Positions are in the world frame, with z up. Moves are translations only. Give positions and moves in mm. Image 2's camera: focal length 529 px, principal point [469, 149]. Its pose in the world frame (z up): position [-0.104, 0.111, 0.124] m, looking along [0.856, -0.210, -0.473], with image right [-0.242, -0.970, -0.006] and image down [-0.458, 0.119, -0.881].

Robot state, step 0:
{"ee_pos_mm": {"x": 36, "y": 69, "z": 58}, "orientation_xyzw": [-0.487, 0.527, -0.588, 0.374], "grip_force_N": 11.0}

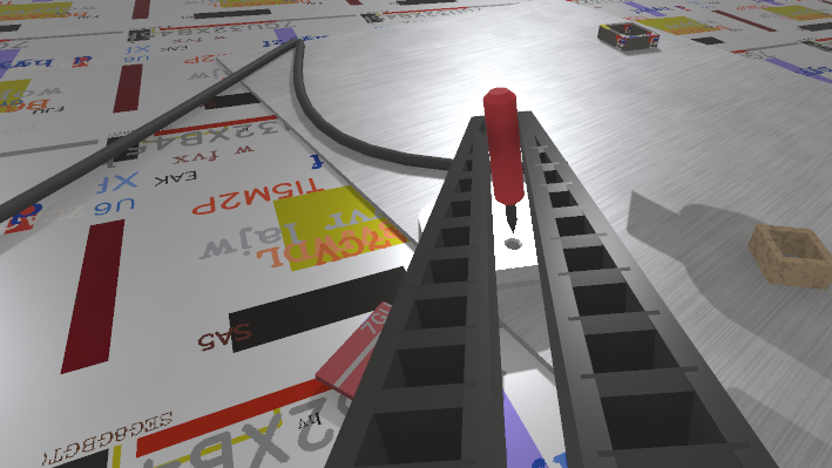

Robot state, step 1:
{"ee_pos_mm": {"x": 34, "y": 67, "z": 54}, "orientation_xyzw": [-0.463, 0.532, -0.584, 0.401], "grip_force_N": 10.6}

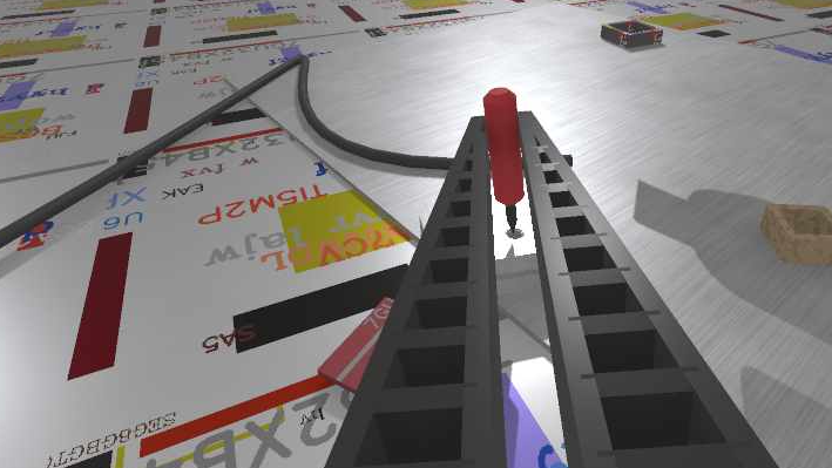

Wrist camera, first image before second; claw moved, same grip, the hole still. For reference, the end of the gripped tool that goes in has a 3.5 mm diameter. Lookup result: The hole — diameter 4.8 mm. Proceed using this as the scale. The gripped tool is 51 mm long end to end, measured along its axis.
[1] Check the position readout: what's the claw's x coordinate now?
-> 34 mm
